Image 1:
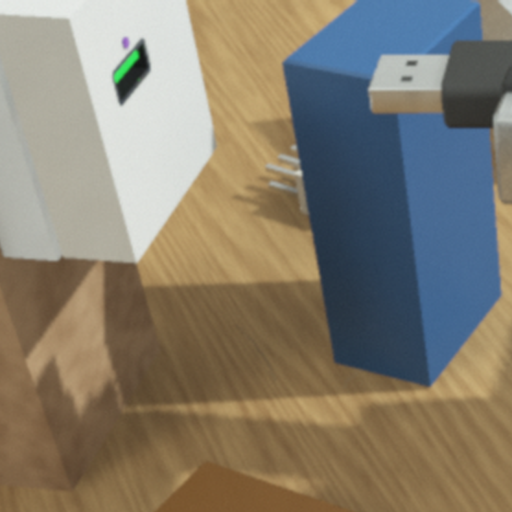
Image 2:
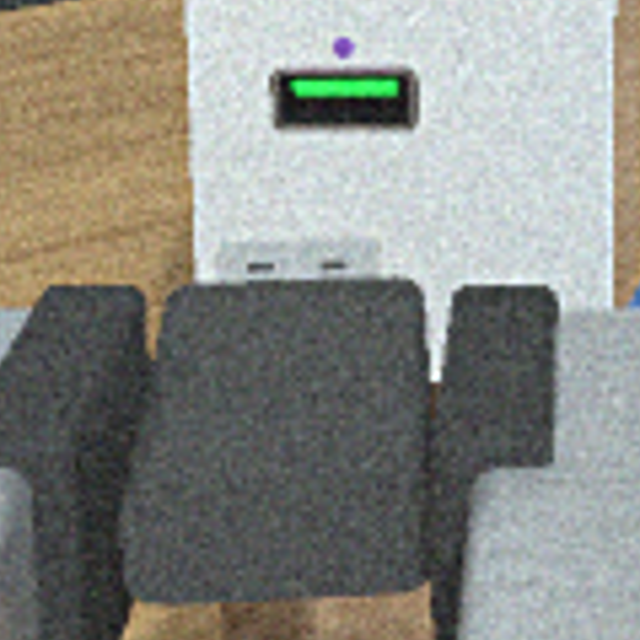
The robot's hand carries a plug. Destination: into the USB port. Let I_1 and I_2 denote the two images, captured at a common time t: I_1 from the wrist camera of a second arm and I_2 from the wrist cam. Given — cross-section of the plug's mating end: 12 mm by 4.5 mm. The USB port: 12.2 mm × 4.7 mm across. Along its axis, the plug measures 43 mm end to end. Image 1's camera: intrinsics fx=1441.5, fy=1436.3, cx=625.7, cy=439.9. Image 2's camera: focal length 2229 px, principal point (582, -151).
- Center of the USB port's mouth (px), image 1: (131, 71)
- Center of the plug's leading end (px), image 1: (376, 83)
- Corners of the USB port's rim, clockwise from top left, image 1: (142, 41), (149, 67), (120, 101), (113, 75)
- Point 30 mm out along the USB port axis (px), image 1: (306, 82)
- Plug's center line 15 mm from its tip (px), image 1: (467, 83)
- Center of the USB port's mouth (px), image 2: (344, 99)
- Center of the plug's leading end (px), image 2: (300, 267)
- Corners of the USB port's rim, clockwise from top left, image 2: (279, 75), (409, 75), (409, 123), (280, 123)
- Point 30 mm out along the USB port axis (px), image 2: (305, 214)
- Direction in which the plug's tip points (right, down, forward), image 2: [-0.10, -0.18, 0.98]
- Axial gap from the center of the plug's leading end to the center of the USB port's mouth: 41 mm
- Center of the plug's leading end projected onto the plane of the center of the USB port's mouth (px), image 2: (355, 99)
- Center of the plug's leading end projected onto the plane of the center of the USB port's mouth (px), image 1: (134, 68)
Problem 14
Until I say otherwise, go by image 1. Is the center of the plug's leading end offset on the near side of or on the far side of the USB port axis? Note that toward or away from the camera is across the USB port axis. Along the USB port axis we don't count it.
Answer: Far side
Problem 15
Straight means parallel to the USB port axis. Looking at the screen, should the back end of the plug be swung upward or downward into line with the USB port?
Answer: downward
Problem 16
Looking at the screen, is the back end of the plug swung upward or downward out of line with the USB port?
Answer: upward
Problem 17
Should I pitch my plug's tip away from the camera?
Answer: Yes.
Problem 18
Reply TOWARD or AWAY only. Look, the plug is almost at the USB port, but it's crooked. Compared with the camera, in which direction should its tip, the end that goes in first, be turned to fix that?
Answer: AWAY
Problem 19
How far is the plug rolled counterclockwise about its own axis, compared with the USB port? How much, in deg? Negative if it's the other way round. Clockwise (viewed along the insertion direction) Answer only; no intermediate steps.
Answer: 0.0
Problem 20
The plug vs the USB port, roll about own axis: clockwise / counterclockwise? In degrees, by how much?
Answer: 0.0°
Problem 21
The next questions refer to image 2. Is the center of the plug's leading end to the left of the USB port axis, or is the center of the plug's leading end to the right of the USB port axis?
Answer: Right
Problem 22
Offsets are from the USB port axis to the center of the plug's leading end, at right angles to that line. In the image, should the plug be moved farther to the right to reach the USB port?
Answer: No
